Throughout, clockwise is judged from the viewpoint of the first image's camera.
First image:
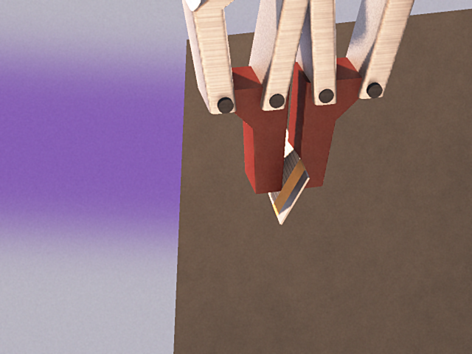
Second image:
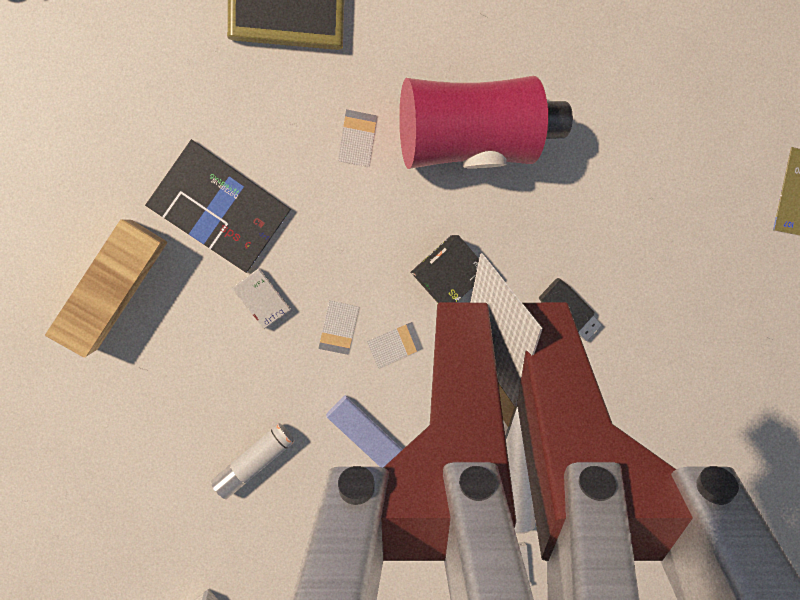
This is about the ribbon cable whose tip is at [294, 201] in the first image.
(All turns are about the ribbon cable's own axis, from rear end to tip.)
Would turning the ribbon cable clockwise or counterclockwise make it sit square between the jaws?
Counterclockwise
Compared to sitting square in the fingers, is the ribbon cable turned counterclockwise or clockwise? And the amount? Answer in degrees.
24° clockwise
